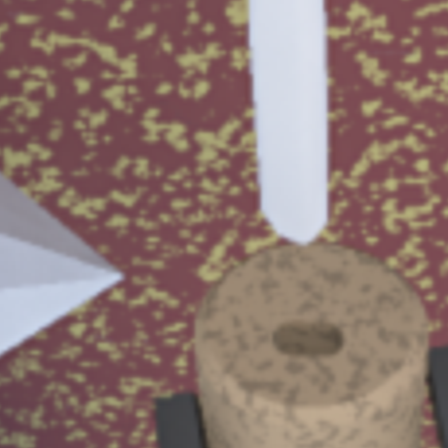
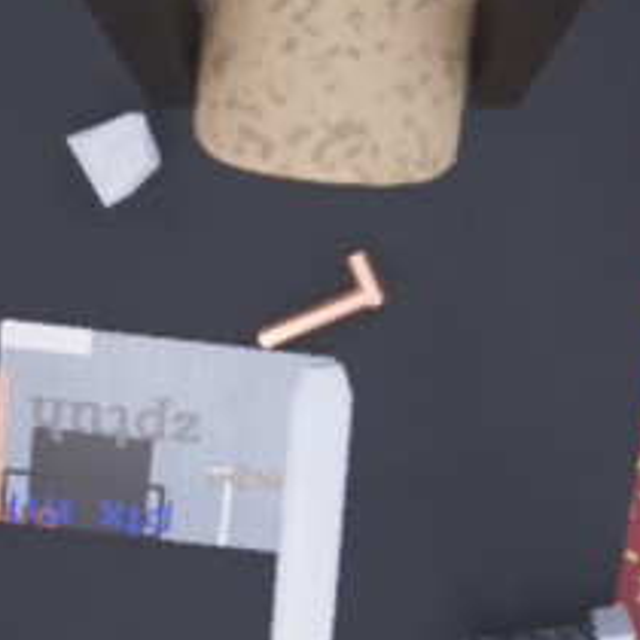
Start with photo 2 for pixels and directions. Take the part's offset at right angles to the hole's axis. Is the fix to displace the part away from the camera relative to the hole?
Yes
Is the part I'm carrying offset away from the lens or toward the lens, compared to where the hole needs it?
It's offset toward the lens.
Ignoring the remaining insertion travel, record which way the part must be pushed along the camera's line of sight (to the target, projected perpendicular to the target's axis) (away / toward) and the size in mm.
Away, 2 mm
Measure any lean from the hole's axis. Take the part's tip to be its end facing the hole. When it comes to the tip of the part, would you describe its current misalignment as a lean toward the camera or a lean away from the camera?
Away
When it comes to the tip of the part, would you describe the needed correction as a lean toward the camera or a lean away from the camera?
Toward
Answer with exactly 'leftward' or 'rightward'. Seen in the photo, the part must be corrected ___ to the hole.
leftward
